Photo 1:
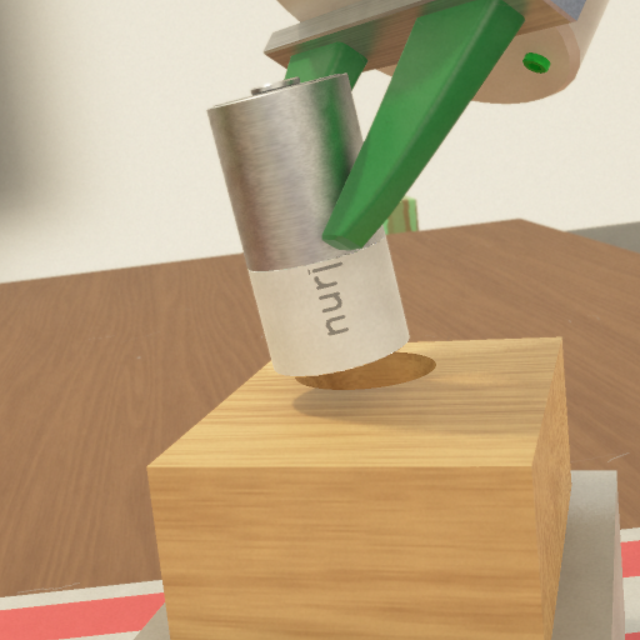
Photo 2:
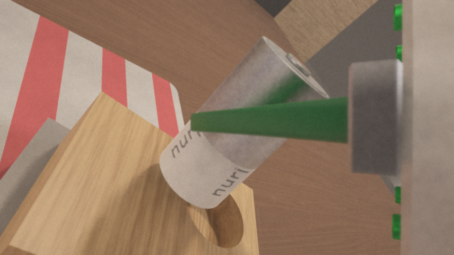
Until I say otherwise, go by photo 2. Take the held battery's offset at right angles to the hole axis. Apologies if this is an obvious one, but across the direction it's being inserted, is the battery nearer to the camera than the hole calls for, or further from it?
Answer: nearer

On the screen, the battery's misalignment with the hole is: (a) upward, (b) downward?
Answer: (a) upward

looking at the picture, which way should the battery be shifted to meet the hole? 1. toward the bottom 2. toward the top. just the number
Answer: 1

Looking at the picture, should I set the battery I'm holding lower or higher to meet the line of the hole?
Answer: lower

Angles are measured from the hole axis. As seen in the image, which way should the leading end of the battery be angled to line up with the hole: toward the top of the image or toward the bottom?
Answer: top

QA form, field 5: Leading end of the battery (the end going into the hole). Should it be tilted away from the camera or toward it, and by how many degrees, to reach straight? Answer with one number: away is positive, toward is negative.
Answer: 4°

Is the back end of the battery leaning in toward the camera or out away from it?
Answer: away

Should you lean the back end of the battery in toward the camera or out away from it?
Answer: toward
